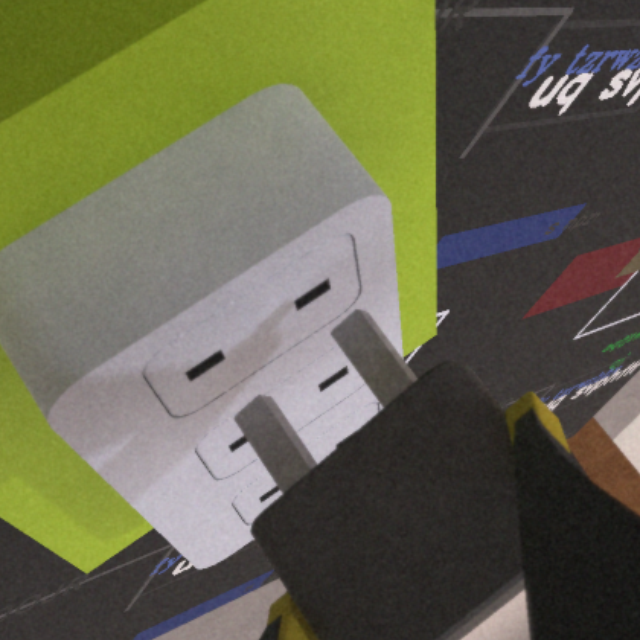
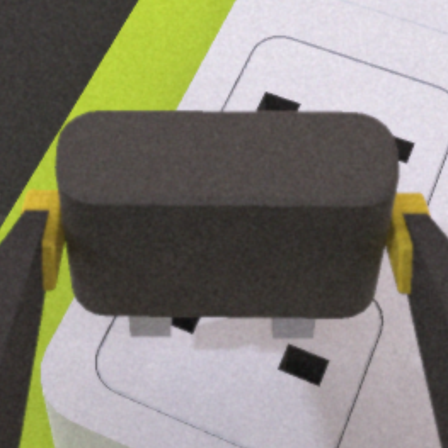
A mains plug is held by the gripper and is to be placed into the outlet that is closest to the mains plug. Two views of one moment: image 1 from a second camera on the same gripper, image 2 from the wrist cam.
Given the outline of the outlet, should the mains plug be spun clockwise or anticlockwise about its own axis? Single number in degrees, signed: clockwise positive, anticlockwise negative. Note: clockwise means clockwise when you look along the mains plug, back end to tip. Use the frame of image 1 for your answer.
+23
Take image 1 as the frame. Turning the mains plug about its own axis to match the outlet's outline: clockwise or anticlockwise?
Clockwise
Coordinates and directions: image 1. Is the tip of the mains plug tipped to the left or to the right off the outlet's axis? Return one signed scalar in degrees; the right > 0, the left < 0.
+1
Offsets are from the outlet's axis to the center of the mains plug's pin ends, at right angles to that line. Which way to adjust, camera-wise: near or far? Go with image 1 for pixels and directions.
Far.
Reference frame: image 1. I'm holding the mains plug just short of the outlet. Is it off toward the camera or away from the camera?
It's off toward the camera.
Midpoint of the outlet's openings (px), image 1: (259, 329)
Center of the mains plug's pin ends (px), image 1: (298, 363)
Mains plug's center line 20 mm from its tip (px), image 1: (366, 460)
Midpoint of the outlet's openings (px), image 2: (240, 338)
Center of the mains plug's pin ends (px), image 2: (221, 326)
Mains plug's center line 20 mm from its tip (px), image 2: (223, 264)
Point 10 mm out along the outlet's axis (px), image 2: (241, 309)
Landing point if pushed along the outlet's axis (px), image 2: (221, 357)
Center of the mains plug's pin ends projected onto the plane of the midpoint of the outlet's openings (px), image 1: (264, 315)
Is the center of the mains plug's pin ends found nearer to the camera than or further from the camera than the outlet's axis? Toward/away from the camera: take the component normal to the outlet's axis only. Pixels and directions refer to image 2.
Nearer
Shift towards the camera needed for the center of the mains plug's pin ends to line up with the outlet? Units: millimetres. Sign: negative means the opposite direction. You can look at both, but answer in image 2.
-3.3
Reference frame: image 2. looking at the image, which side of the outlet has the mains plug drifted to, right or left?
left
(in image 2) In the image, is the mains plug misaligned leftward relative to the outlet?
Yes
